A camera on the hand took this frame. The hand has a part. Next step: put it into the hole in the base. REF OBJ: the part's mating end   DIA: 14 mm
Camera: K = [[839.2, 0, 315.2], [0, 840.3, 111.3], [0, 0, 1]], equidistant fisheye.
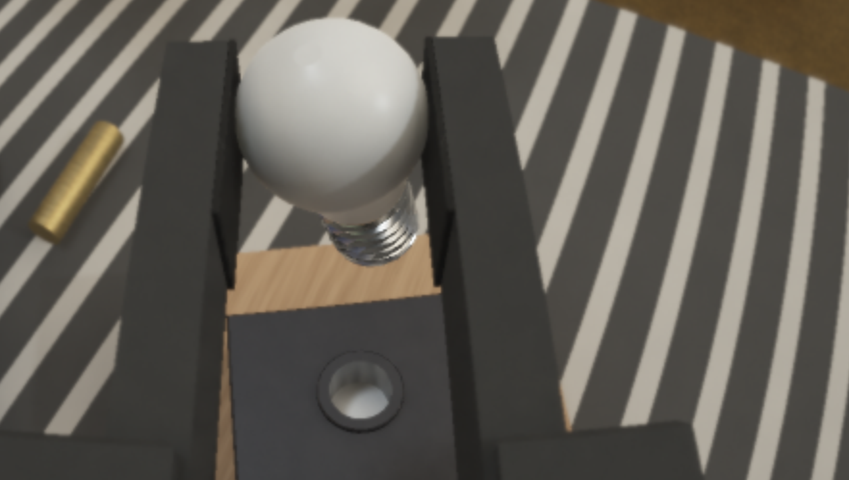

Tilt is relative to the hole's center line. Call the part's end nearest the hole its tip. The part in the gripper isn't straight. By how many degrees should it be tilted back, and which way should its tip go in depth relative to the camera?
4°, tip toward the camera
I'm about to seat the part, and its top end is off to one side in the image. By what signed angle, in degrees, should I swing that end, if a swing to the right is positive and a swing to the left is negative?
12°
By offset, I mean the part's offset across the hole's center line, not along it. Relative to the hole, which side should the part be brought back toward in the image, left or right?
Left
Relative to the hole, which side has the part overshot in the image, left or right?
Right
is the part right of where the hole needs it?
yes
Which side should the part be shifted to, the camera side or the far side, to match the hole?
The far side, 3.8 mm.
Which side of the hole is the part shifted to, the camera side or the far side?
The camera side, 3.8 mm.
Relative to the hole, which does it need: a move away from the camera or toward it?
away
